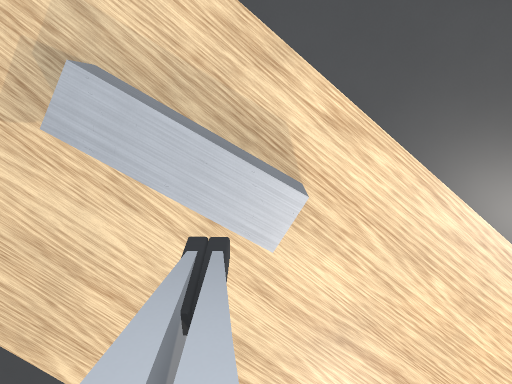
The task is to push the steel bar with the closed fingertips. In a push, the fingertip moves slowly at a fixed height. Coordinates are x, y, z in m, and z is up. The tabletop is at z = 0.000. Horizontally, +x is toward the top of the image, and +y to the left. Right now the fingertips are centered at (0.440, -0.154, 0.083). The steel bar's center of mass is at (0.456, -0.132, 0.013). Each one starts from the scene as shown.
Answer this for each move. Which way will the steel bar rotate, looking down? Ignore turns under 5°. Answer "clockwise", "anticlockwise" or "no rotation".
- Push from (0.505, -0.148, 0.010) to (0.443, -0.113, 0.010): anticlockwise
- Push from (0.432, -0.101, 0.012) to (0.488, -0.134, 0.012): clockwise
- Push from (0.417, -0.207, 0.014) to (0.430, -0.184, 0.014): no rotation
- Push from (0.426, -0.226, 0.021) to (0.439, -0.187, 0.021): no rotation
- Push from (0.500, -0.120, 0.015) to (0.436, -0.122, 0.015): anticlockwise
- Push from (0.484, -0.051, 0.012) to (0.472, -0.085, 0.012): no rotation
